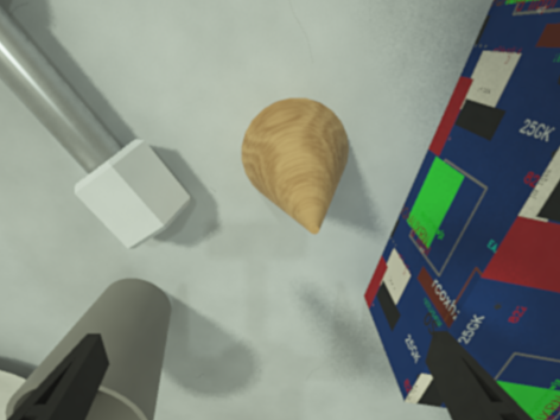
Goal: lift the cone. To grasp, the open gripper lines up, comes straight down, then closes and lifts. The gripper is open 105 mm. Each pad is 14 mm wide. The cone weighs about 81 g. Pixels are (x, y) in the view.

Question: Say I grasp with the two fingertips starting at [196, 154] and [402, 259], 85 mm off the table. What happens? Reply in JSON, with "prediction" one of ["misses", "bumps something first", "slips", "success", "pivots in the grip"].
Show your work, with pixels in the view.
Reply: Way in: clear.
The fingers overlap it by 20 mm from their tips.
Width at the pads: 15 mm
Once gripped, the pads press on it about 15° from head-on.
Weight: about 81 g
Center of mass: [298, 168], 1 mm horizontally from the middle of where it's gripped
The pads can hold that.
Answer: {"prediction": "success"}
